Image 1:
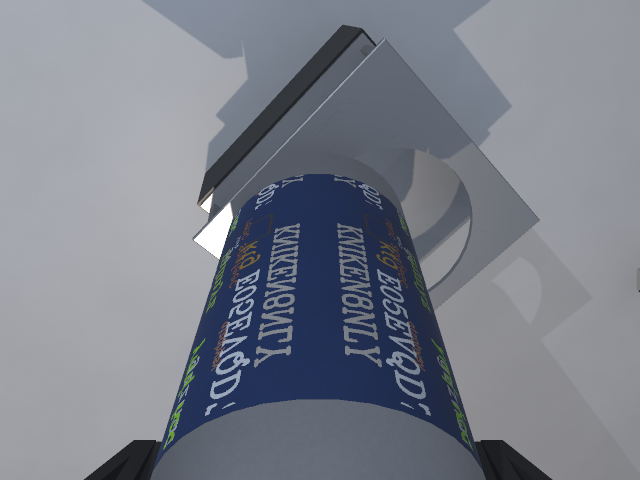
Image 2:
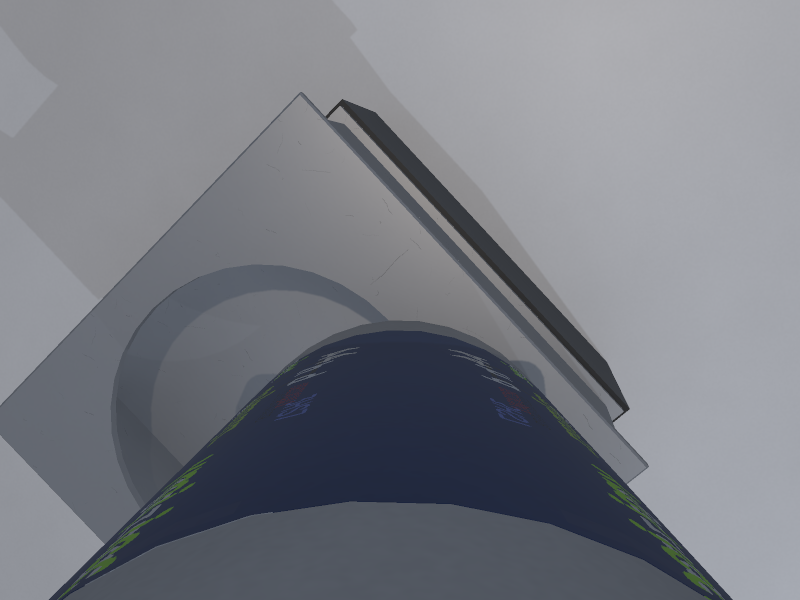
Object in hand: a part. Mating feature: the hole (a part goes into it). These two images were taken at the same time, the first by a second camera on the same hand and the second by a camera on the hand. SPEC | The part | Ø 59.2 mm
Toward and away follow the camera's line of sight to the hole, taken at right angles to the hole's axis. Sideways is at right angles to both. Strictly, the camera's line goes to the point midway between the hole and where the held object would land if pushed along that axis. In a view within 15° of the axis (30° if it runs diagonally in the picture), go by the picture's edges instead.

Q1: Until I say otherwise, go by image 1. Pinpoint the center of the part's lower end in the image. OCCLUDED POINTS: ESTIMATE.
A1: (319, 230)
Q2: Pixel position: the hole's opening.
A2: (388, 233)
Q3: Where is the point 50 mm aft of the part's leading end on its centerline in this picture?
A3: (318, 326)
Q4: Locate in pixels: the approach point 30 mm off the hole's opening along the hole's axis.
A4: (412, 272)
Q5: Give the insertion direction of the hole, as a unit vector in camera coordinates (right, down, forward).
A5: [-0.13, -0.42, 0.90]
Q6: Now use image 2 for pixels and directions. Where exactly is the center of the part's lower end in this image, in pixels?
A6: (401, 481)
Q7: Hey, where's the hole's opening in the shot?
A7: (269, 431)
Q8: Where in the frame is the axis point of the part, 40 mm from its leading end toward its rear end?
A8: (399, 574)
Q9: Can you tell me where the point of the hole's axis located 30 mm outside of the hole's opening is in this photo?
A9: (209, 496)
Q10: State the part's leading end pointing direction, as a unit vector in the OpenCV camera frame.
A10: [0.01, -0.07, 1.00]
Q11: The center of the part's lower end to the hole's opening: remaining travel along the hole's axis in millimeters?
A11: 6 mm
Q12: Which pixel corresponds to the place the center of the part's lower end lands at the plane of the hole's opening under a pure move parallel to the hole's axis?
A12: (405, 469)
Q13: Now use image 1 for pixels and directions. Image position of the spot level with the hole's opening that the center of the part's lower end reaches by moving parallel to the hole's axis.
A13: (316, 223)
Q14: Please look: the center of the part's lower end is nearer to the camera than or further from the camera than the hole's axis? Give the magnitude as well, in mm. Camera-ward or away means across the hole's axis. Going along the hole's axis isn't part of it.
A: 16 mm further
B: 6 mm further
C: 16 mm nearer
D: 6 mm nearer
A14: C
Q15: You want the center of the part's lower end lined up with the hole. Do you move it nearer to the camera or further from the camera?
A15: further
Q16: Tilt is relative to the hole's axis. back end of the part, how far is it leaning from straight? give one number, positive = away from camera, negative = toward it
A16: +2°
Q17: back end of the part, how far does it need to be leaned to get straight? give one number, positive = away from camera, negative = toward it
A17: -2°
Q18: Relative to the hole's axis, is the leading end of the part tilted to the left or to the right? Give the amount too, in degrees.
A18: right, 9 deg
